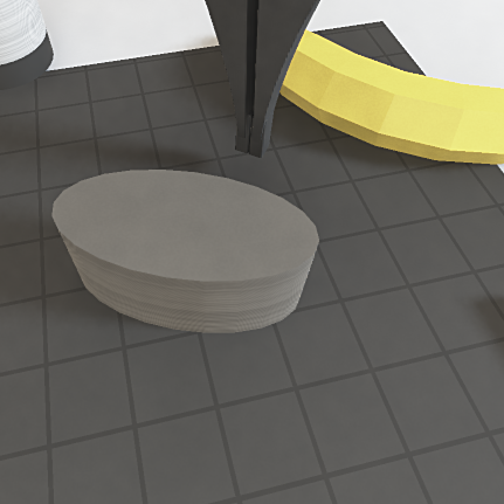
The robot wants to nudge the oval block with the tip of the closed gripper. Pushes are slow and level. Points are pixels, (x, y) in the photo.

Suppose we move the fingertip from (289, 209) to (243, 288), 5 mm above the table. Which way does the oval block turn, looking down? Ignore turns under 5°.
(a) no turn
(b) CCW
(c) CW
c
